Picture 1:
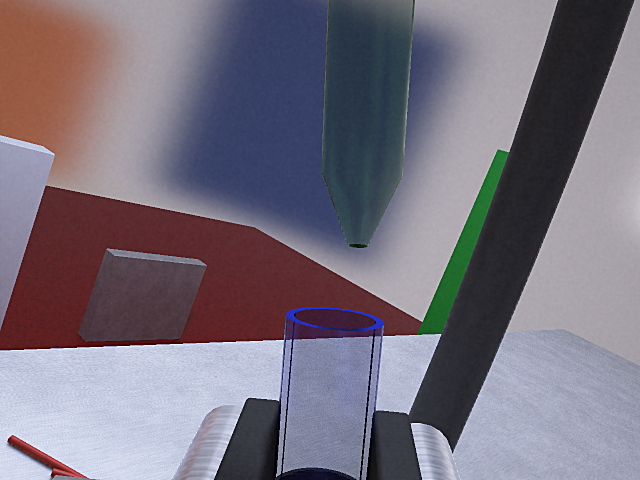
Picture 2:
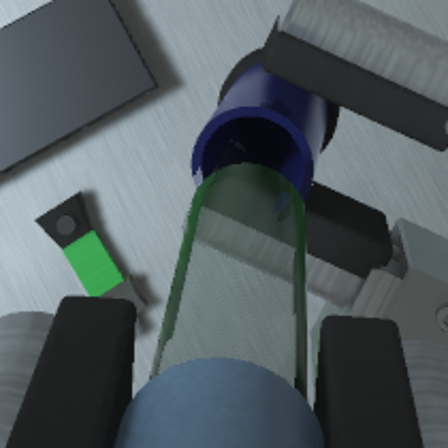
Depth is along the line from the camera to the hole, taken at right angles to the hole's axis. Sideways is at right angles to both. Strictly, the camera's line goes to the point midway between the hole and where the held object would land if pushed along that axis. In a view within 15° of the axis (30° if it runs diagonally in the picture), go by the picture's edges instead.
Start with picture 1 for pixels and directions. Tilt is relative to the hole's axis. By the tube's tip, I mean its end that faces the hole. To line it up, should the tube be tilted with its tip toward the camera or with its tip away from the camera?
Tilt it 6.5° with its tip toward the camera.

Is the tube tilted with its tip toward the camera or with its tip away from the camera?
It's tilted 6.5° with its tip away from the camera.

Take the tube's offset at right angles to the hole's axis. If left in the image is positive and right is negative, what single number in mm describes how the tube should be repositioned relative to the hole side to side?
+2.7 mm

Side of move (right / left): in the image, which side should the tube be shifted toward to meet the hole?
Left

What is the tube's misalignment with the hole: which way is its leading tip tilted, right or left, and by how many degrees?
Right, 2.1 degrees

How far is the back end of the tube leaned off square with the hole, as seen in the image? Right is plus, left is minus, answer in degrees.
-2.1°
